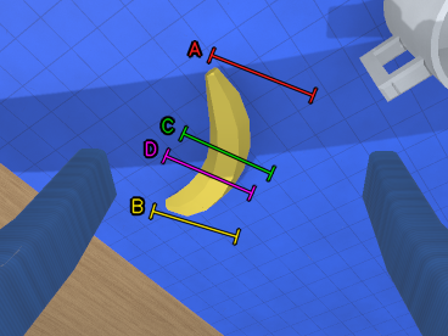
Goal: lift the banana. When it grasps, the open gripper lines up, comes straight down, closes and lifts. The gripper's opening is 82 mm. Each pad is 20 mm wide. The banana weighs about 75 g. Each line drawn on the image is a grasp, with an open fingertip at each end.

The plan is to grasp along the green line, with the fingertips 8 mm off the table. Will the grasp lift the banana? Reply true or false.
true
